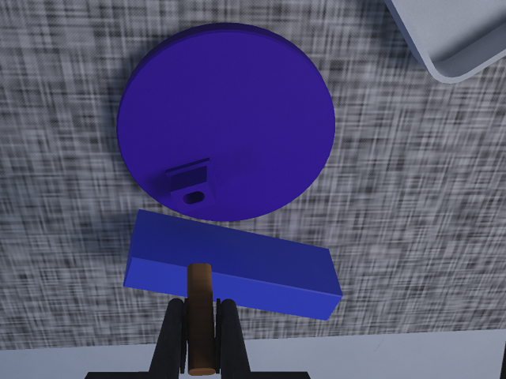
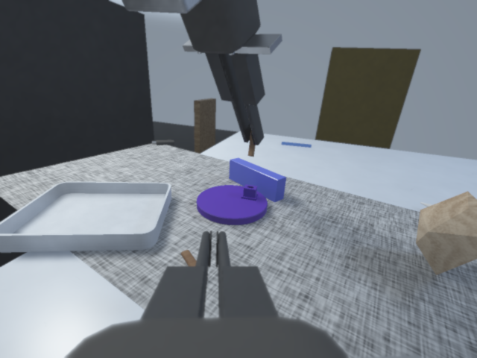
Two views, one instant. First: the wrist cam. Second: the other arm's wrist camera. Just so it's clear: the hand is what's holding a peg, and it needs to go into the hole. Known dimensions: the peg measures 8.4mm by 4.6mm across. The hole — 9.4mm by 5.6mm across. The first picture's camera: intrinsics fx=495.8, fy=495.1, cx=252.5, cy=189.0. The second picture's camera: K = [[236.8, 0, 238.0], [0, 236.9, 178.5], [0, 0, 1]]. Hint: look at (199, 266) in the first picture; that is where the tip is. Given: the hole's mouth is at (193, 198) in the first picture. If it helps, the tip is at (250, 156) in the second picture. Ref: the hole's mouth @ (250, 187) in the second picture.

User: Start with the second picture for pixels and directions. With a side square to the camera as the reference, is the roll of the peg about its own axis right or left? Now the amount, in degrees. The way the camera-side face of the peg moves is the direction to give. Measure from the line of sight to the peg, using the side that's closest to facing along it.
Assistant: Unclear from this view: somewhere between 82 degrees left and 12 degrees left. I'd look again from closer, or from another side.

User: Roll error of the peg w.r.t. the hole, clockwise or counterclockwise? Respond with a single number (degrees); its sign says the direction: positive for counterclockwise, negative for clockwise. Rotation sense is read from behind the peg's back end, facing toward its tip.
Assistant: -21

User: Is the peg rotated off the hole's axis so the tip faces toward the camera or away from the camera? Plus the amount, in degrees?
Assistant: 8 degrees toward

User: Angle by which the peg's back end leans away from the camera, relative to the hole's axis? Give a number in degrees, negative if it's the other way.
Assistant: +8

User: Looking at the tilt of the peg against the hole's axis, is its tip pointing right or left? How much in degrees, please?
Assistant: 2 degrees left

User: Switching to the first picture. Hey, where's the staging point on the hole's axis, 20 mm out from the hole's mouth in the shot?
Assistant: (192, 228)

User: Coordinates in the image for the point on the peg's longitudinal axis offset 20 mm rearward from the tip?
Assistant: (200, 316)

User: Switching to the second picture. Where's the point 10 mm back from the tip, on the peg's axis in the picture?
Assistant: (251, 148)

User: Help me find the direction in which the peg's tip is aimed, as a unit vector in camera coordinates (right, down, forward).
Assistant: [-0.11, 0.96, 0.26]

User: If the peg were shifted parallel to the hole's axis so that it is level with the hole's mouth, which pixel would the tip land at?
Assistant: (248, 186)

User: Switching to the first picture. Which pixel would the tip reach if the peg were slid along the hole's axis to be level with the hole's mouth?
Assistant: (199, 194)
